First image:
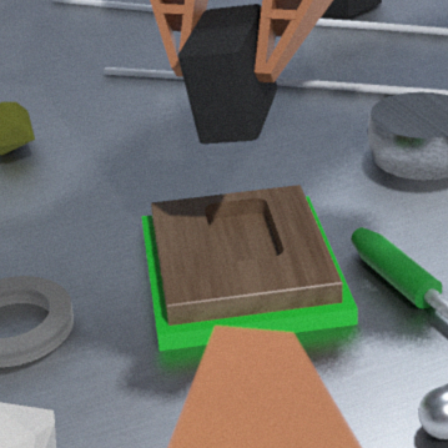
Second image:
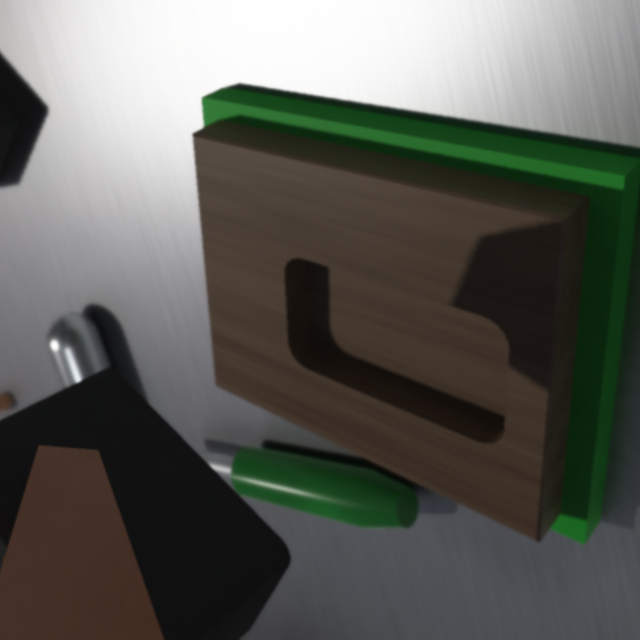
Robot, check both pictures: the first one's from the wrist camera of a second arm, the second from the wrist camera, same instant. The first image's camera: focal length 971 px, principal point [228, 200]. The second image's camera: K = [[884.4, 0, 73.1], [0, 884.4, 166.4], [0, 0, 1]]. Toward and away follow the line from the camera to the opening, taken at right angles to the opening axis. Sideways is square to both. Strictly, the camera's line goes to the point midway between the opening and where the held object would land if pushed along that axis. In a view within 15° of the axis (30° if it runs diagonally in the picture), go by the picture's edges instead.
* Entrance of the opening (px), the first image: [242, 228]
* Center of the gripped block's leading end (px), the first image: [239, 114]
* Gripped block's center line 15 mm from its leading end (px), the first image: [228, 64]
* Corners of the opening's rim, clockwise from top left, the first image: [203, 204], [265, 196], [286, 255], [217, 263]
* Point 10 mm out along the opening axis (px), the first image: [241, 199]
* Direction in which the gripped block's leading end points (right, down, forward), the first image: [0.20, 0.83, 0.52]
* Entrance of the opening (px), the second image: [385, 345]
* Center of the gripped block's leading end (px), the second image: [174, 493]
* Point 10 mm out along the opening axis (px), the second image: [345, 382]
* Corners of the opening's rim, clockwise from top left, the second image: [283, 252], [510, 325], [503, 452], [289, 361]
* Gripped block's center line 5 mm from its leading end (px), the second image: [143, 513]
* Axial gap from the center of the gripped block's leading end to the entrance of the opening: 39 mm
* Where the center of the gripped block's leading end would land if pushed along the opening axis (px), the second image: [358, 337]
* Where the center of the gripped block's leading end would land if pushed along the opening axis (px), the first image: [245, 236]

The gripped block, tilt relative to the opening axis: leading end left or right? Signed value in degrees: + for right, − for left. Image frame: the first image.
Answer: +8.7

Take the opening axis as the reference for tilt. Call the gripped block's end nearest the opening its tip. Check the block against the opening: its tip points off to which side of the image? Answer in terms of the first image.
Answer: Right

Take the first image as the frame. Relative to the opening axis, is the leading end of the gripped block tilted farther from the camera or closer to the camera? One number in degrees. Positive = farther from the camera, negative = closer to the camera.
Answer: +1.1

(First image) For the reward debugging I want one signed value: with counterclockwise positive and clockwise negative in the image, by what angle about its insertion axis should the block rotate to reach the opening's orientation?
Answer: 21.6°

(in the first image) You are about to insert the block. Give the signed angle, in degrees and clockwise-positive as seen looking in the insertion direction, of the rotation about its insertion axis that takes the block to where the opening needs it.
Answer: -21.6°

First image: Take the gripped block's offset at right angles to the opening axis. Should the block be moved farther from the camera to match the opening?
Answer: Yes

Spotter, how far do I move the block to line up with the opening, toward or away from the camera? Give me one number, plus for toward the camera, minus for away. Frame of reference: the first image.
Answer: -4 mm

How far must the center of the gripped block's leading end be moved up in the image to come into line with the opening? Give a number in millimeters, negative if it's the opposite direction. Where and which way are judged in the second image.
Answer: -3

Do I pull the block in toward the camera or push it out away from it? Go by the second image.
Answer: Pull it in toward the camera, 3 mm.

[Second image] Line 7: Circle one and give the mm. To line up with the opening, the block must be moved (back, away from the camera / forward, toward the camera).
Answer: Forward, toward the camera, 3 mm
